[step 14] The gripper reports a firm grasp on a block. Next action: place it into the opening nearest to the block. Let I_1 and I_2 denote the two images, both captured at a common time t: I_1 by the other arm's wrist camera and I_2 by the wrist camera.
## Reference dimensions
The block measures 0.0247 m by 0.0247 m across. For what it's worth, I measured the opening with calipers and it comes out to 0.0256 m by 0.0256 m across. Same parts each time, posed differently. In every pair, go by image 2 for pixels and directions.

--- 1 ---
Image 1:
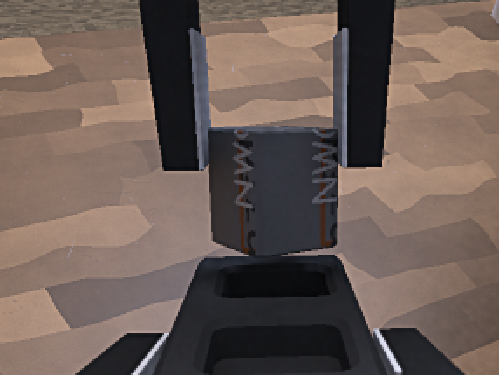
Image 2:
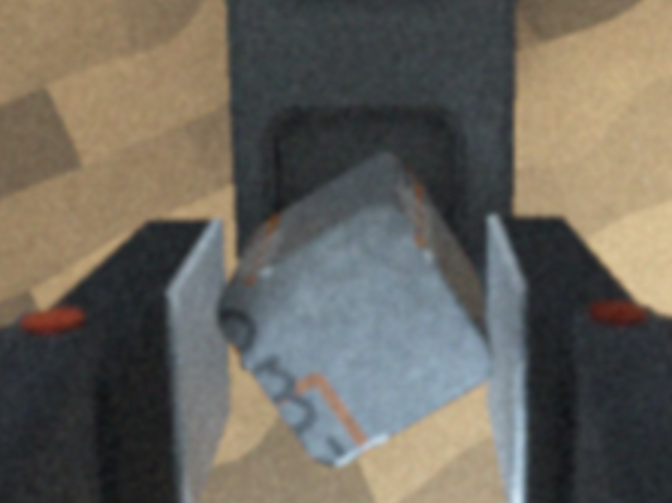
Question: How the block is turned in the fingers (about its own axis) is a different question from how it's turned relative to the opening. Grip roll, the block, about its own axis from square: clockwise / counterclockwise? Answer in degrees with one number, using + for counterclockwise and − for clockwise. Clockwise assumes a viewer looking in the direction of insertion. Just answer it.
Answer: +32
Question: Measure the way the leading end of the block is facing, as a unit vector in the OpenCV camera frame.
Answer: [-0.02, -0.24, 0.97]

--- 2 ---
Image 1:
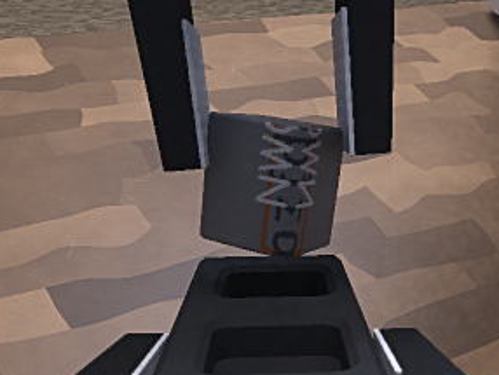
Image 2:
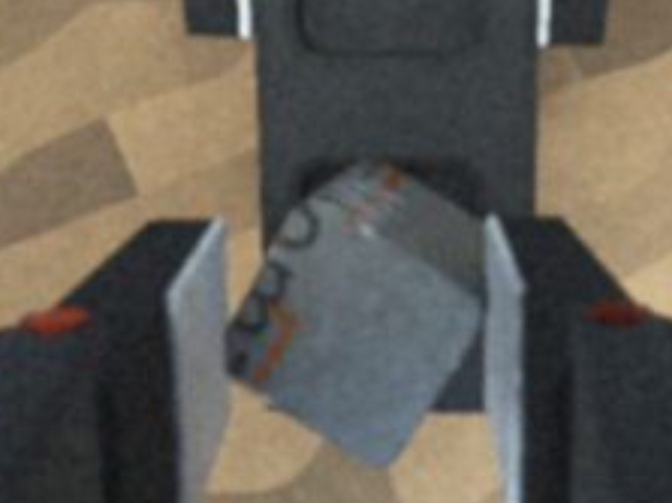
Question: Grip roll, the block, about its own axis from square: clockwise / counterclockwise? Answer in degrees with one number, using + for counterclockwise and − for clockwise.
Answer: -30
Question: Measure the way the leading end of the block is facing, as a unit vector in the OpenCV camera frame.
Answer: [0.17, -0.20, 0.96]

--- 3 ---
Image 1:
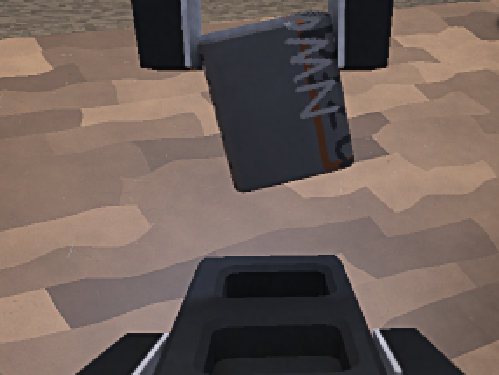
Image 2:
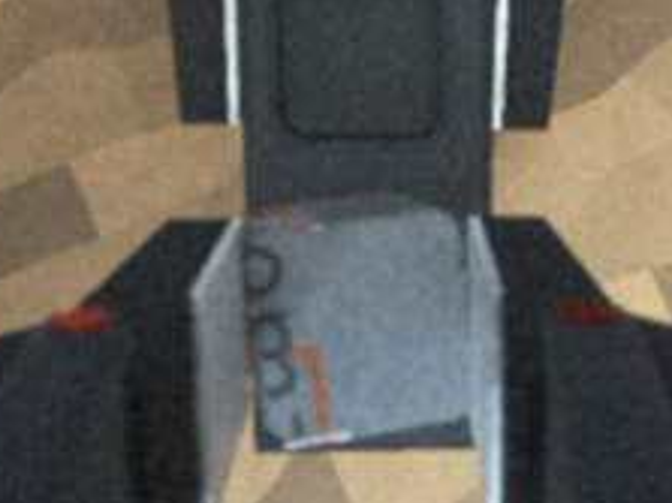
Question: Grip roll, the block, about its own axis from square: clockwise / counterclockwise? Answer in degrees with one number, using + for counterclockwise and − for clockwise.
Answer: +6
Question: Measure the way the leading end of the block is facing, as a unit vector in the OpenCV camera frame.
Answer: [-0.24, -0.07, 0.97]
